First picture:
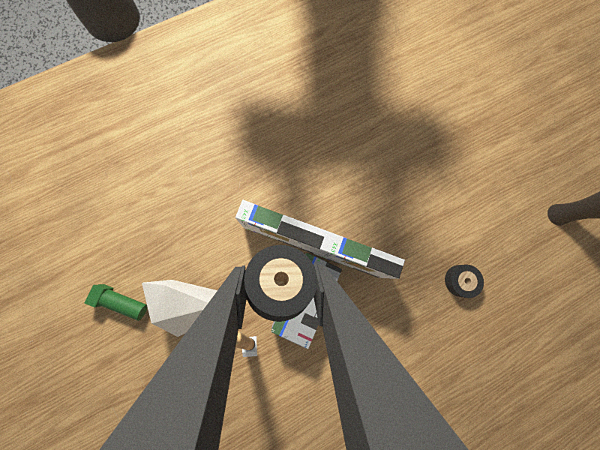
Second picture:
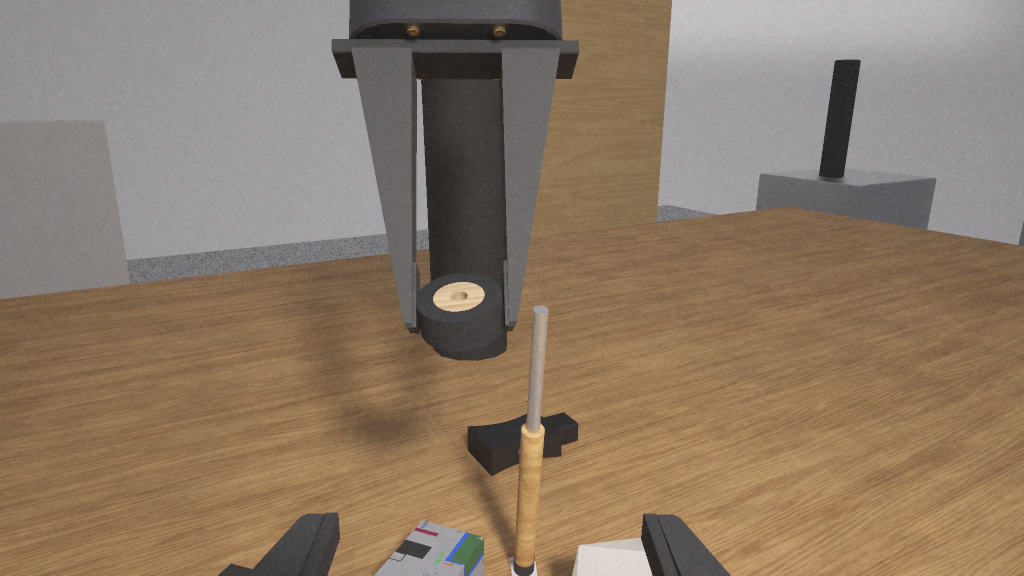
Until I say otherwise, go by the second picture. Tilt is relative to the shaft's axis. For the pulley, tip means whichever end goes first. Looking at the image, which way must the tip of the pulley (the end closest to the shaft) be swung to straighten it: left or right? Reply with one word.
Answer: left
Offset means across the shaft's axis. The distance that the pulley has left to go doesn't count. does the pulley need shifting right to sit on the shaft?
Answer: yes
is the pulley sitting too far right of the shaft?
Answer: no
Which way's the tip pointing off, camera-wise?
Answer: Away from the camera.
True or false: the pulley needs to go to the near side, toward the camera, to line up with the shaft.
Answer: False
